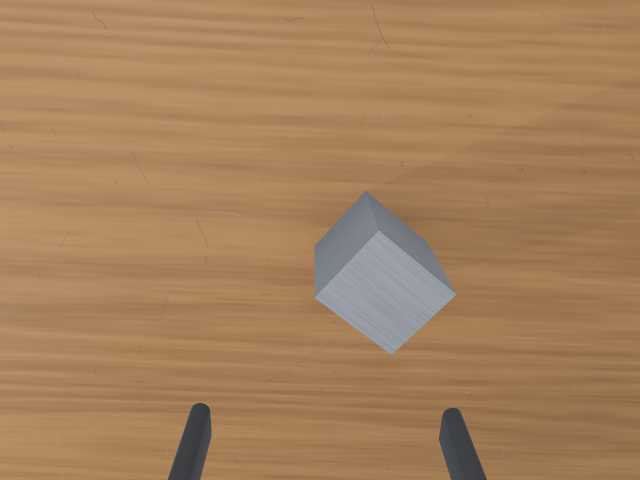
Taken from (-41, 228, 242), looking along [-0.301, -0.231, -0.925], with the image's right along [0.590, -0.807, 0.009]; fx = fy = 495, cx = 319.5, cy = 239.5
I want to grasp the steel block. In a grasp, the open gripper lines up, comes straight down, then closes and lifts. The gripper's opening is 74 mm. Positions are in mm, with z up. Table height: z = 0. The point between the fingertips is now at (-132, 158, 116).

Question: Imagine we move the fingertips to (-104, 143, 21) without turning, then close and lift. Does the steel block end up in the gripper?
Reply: Yes
